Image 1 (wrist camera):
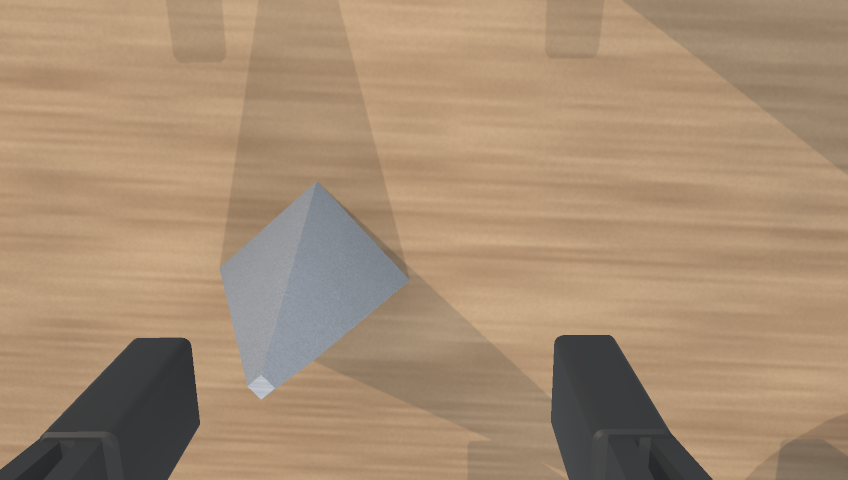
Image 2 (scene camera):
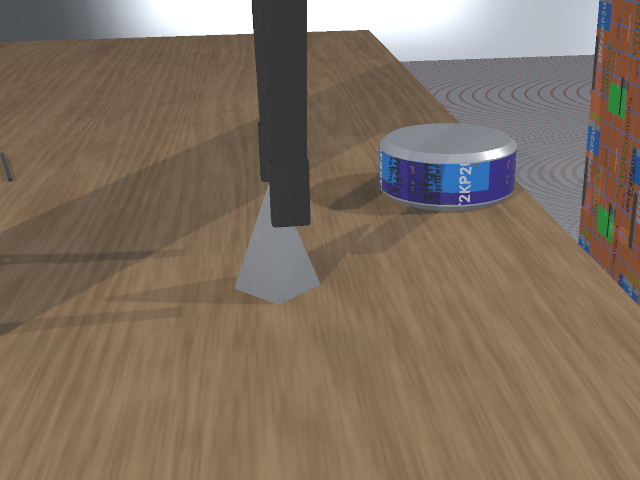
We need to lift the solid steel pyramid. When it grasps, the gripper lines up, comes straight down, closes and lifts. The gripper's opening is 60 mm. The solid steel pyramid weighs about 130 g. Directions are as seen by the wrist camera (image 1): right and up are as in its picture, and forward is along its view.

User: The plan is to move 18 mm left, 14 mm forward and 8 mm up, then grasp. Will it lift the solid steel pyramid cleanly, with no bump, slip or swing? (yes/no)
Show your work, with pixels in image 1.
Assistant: Open fingertips: (123, 324) and (442, 322)
Their height above the table: 24 mm
Way in: clear.
The fingers overlap it by 28 mm from their tips.
Width at the pads: 23 mm
Once gripped, the pads press on it about 20° from head-on.
Weight: about 130 g
Center of mass: (303, 297), 1 mm horizontally from the middle of where it's gripped
The pads can hold that.
Answer: yes
